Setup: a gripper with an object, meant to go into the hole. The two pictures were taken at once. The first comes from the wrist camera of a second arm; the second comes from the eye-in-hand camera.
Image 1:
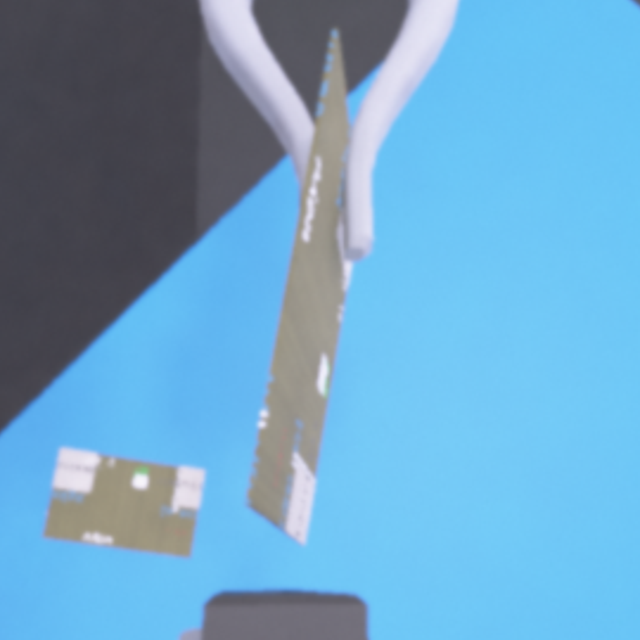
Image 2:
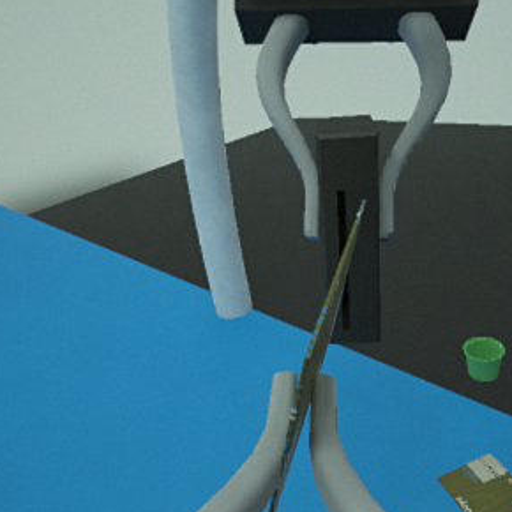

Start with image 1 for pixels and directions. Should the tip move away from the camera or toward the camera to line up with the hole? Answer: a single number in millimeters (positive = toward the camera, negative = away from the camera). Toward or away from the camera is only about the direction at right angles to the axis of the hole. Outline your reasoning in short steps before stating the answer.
Image 1: tip at (280, 529), hole at (282, 590)
Image 2: tip at (346, 272), hole at (343, 265)
Let g be the gap along the axis, d the offset away from image 1's camera, and s the offset to the right in image 1
s ≈ -0.4 mm
In image 1 it looks 11.6 mm out along the axis: 1.0 g + 0.01 d = 11.6
In image 2 it looks 2.6 mm out along the axis: 0.41 g + 0.91 d - 0.08 s = 2.6
Solving: g = 11.6 mm, d = -2.4 mm
Answer: -2.4
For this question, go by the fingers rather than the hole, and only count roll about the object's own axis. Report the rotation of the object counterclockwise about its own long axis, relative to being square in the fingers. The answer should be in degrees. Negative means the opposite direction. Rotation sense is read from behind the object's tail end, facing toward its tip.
-8
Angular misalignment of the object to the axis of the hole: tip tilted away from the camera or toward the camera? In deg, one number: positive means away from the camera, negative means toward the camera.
-1
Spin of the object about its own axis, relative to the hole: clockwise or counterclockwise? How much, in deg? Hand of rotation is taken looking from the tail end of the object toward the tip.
clockwise, 15°
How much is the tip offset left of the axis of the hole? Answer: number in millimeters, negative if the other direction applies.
0.4
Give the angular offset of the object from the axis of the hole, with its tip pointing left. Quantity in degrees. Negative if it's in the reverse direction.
10
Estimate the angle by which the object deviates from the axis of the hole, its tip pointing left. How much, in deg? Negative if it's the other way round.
10
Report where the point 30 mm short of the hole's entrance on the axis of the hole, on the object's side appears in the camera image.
(281, 437)
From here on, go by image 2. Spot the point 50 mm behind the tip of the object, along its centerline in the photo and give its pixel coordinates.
(317, 358)
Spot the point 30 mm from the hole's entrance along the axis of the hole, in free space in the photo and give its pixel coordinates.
(346, 305)
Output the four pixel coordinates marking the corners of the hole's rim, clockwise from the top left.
(336, 190), (345, 190), (350, 331), (342, 331)
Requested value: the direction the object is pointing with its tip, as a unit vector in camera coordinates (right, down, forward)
[0.23, -0.43, 0.88]
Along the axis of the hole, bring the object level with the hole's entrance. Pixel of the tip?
(345, 258)
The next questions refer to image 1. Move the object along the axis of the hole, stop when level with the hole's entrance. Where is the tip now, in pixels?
(280, 590)
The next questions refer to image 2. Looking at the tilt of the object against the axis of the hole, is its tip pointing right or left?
right
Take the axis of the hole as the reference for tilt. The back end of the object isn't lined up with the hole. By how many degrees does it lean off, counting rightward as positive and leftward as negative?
-10°
